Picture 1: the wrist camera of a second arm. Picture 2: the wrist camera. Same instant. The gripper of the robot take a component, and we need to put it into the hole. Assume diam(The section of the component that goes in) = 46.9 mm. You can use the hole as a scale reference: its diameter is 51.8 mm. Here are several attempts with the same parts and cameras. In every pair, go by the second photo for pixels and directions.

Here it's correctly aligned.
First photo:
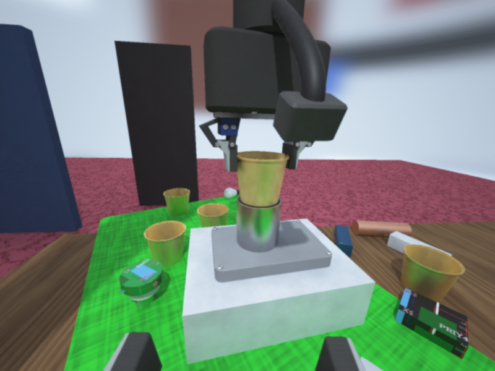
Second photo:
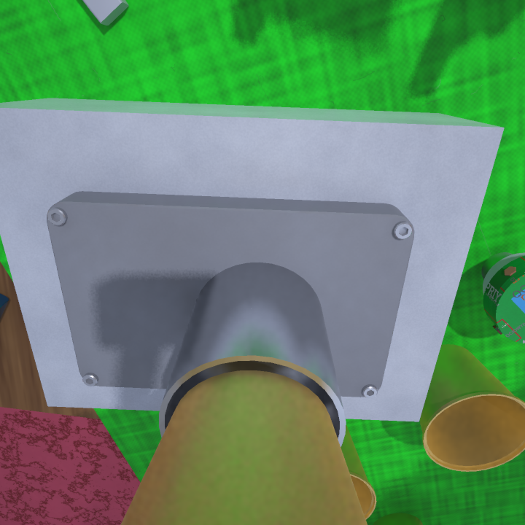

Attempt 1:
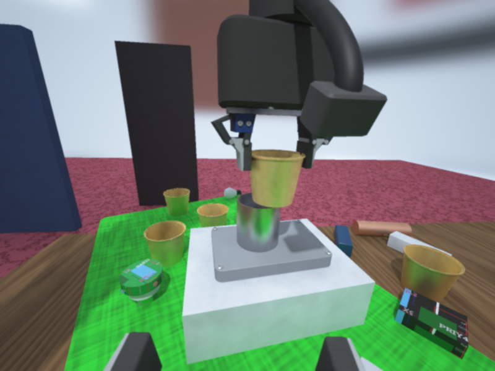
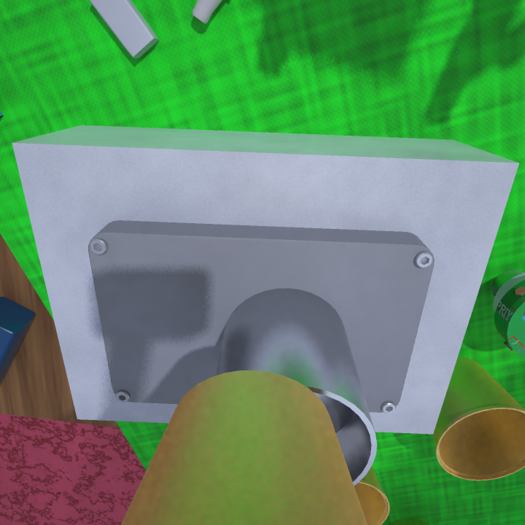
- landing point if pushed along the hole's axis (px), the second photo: (252, 419)
